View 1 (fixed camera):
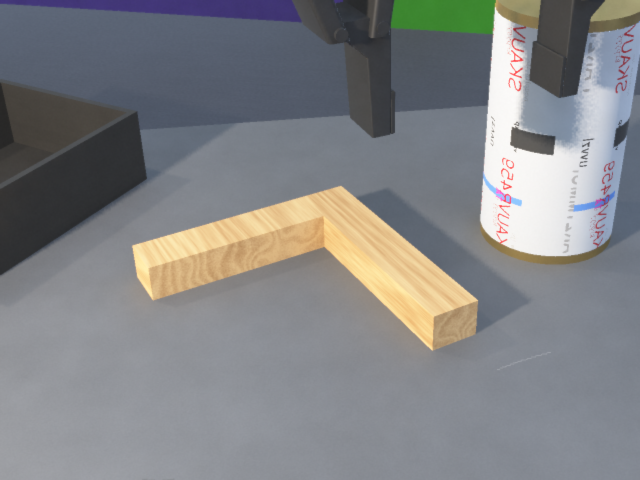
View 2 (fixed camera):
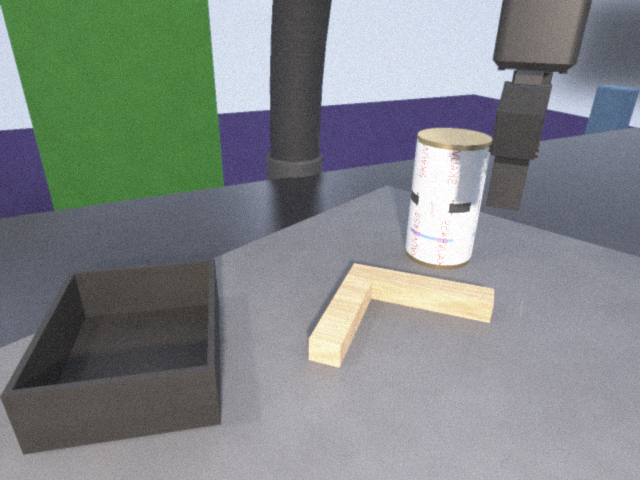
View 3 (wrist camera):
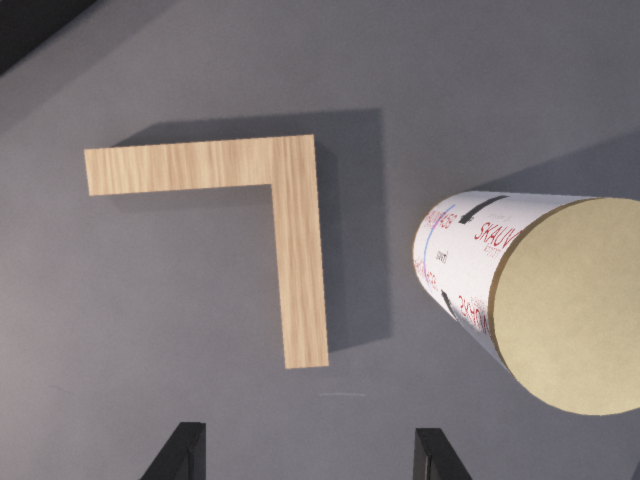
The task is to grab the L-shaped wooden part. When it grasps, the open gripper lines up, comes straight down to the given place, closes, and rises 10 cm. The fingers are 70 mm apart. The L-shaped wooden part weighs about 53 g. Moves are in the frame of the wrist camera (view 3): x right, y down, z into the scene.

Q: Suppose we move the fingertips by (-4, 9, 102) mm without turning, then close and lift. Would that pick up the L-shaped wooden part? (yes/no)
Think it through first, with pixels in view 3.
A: Open fingertips: (244, 383) and (370, 387)
Their height above the table: 8 mm
Way in: clear.
Between the pads: nothing. They close 3 mm to the side of it.
Answer: no

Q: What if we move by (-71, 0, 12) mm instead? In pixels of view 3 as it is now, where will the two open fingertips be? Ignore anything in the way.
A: (18, 435) and (211, 440)

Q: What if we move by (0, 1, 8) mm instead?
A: (212, 442) and (408, 447)

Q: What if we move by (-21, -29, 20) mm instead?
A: (164, 350) and (348, 355)

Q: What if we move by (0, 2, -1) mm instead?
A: (205, 458) and (414, 463)
